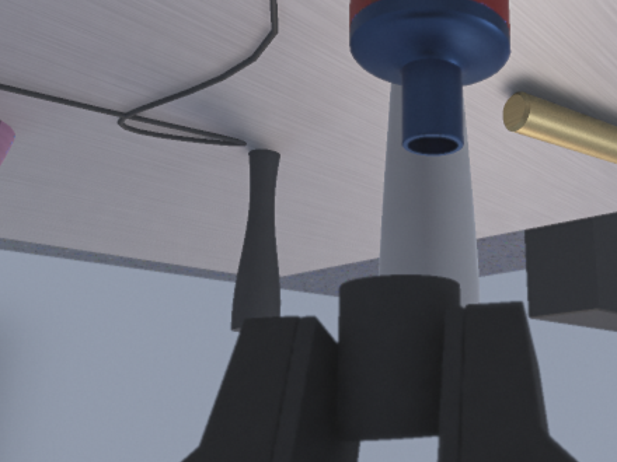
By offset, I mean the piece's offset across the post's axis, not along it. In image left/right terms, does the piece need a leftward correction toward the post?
No

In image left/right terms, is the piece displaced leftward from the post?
Yes

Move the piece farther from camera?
Yes
